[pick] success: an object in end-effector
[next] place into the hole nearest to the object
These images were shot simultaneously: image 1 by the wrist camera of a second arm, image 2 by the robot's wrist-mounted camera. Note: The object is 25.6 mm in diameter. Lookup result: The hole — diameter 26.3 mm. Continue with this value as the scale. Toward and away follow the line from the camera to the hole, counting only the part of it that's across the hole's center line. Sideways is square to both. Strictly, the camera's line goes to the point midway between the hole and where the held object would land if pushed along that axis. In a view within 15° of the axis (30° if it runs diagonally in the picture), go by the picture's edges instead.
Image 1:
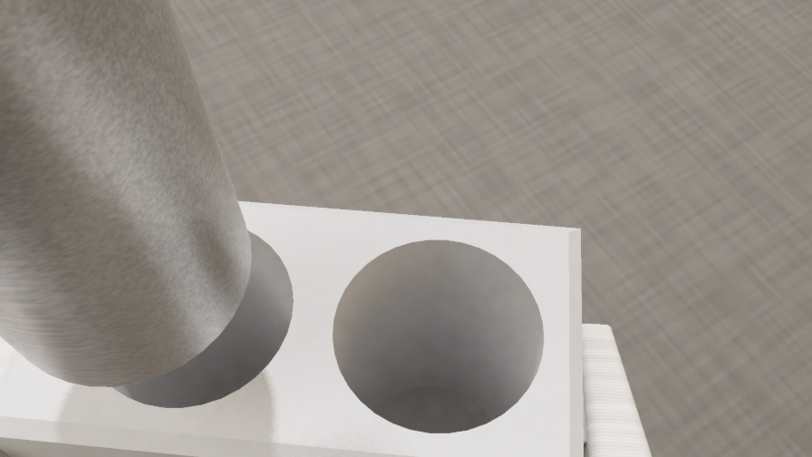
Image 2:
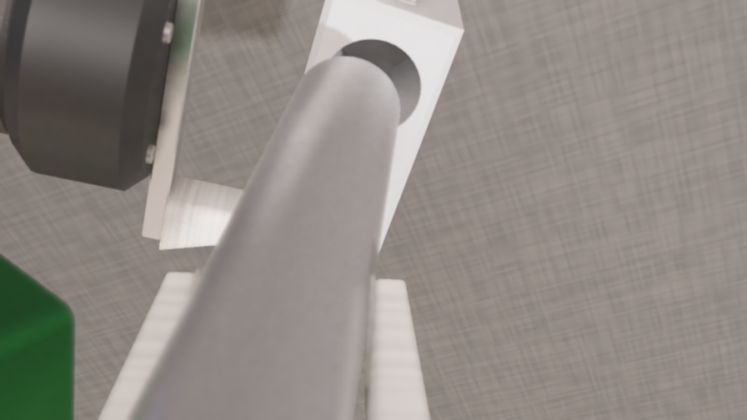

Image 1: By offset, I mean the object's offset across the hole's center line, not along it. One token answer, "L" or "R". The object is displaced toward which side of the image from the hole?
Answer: L

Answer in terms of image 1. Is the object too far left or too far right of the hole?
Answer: left

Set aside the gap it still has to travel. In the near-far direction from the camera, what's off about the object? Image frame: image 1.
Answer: It's too near the camera.

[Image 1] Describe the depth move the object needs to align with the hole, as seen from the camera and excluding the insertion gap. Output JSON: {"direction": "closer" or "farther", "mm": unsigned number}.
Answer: {"direction": "farther", "mm": 3.9}

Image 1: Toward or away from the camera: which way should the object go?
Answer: Away from the camera

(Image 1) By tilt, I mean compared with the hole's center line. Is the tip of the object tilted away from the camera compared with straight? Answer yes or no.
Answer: yes

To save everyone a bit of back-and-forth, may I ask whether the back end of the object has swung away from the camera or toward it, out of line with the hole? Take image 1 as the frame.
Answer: Toward

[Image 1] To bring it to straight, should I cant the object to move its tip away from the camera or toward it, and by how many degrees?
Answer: Tip toward the camera, 2°
